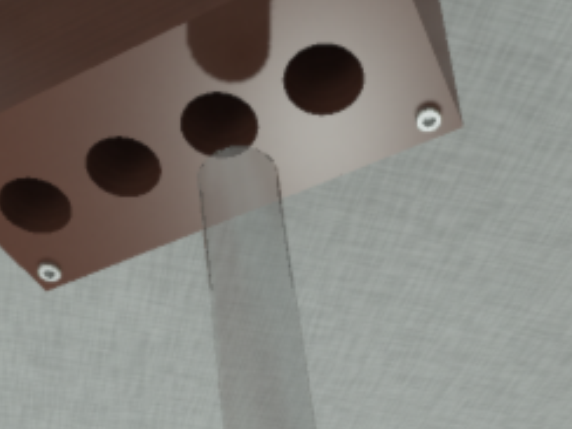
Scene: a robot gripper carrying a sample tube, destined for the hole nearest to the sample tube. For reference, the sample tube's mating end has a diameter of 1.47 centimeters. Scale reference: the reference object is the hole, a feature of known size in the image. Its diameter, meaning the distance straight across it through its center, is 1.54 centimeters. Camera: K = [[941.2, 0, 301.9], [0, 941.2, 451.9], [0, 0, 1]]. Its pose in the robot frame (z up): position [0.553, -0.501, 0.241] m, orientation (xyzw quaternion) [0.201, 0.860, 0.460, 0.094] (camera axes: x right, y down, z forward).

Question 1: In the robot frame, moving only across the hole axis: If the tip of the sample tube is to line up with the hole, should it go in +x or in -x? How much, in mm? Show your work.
Move right ≈ -3.7 mm, along [-0.86, 0.51, 0.00]
Move away from the camera ≈ 3.7 mm, along [0.51, 0.86, 0.00]
x: -3.7 × -0.86 + 3.7 × 0.51 = 5.1 mm
=> 5.1 mm +x
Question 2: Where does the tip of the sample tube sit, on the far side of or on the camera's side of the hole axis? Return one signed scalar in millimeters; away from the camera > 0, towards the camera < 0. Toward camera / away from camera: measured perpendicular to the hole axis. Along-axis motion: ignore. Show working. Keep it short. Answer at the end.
Tip at [237, 172], hole at [219, 126]
Gap along the axis ≈ 18.0 mm
Pushed straight in, it lands at [238, 111]
Its miss has a component of 16.2 px towards the camera
Scale that way ≈ 4.37 px/mm
Offset = 16.2 / 4.37 = 3.7 mm
=> -3.7
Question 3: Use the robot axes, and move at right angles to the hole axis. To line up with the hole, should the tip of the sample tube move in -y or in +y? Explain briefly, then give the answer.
Move right ≈ -3.7 mm, along [-0.86, 0.51, 0.00]
Move away from the camera ≈ 3.7 mm, along [0.51, 0.86, 0.00]
y: -3.7 × 0.51 + 3.7 × 0.86 = 1.3 mm
=> +y
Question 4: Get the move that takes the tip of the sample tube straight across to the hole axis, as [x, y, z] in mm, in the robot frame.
[5.1, 1.3, 0.0]
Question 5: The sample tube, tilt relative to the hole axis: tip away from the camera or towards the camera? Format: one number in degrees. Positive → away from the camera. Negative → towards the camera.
-7
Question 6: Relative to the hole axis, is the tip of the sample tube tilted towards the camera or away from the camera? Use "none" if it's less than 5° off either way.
Towards
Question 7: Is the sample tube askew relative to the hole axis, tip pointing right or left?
Left
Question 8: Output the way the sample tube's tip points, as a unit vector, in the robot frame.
[0.03, -0.17, -0.99]
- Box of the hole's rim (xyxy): [180, 91, 258, 157]
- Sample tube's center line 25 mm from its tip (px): [251, 283]
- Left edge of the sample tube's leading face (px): [201, 173]
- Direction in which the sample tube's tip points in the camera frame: [-0.13, -0.89, 0.44]
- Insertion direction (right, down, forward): [-0.02, -0.83, 0.56]
